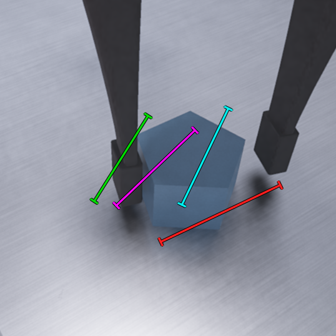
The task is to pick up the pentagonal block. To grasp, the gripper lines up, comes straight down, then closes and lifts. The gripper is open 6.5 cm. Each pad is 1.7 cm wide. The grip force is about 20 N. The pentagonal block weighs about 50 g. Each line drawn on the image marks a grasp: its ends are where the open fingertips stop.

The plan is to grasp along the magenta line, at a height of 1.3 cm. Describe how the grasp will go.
It's held firmly, and lifts cleanly.
